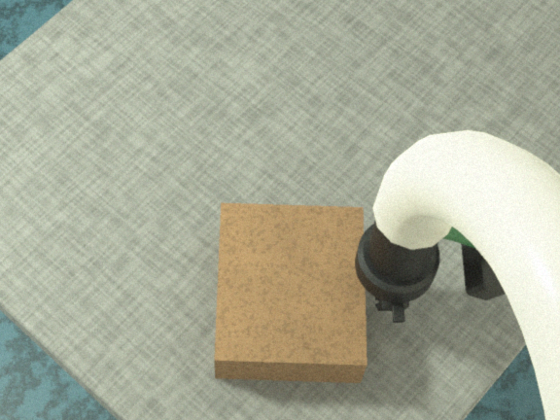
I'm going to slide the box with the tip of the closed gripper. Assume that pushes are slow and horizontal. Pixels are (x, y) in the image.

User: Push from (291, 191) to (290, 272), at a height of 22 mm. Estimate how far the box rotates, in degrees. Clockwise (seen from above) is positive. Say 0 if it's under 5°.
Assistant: 0
